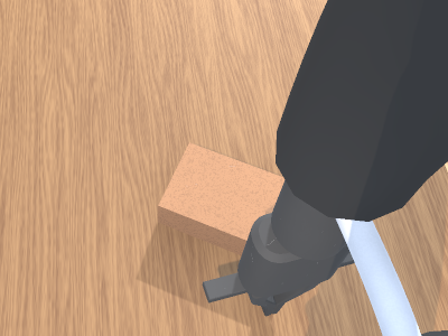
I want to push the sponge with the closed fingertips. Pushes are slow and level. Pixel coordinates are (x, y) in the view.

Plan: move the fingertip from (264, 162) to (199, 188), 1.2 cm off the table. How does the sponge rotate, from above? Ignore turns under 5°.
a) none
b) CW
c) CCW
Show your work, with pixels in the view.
In the view, it goes mostly left.
The center of mass is at (230, 204).
The push's line passes above the center of mass.
Pushing left, above the center of mass, turns it counterclockwise.
Answer: c
